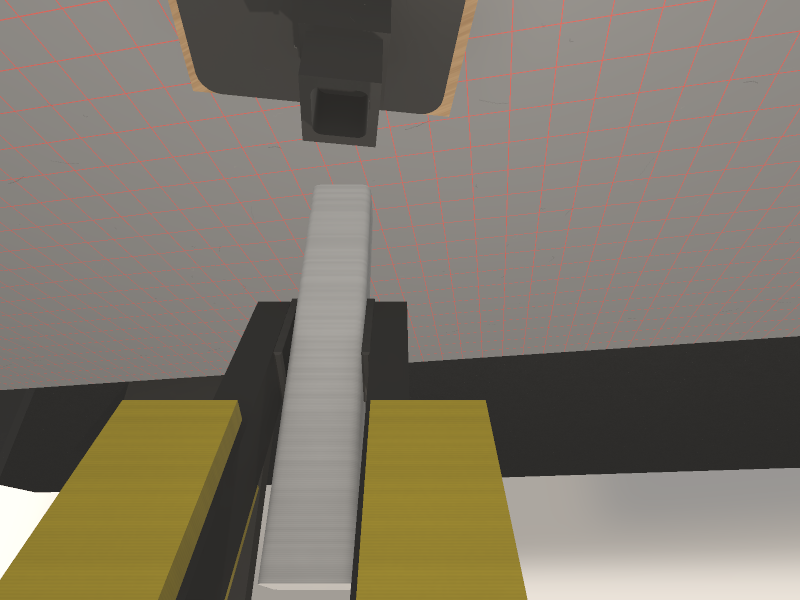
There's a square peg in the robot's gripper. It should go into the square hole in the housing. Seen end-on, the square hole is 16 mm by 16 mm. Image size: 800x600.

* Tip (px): (344, 205)
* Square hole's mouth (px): (339, 113)
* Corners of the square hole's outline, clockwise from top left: (310, 85), (369, 92), (366, 138), (312, 133)
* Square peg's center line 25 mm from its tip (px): (337, 286)
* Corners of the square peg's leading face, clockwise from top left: (312, 184), (370, 184), (373, 225), (320, 225)
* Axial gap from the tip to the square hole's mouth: 33.0 mm
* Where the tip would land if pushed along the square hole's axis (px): (350, 118)
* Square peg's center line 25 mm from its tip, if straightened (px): (337, 290)

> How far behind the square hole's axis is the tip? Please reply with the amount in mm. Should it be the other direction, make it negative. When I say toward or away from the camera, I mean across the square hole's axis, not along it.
1.0

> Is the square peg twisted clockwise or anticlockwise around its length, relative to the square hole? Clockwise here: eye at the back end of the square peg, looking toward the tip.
Anticlockwise

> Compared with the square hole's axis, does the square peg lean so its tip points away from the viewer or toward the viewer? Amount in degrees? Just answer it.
Away, 3 degrees

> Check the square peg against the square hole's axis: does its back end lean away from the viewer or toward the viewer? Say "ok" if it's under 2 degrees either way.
Toward
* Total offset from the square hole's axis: 3.3 mm
